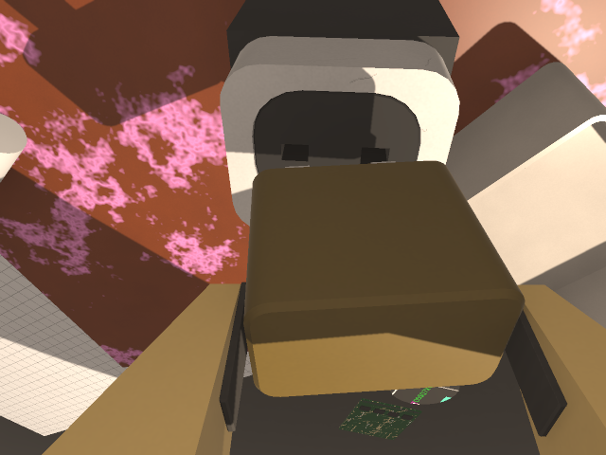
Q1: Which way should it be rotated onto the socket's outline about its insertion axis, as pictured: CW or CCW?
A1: CW
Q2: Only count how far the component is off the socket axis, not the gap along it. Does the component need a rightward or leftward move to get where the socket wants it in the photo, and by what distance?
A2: Leftward, 1.6 mm
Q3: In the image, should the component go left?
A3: Yes
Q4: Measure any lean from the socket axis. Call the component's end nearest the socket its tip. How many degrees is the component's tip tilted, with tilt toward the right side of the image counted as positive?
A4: -7.6°
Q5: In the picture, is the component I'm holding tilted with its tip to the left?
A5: Yes
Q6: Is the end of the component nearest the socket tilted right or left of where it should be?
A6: left
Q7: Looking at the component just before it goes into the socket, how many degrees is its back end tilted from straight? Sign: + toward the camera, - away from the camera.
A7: +2.4°
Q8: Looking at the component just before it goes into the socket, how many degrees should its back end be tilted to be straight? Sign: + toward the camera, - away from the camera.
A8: -2.4°
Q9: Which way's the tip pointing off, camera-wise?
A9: Away from the camera.
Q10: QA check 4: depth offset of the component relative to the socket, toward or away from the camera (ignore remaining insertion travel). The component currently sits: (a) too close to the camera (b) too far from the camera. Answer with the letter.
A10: a
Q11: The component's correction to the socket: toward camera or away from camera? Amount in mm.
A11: Away from camera, 0.9 mm.
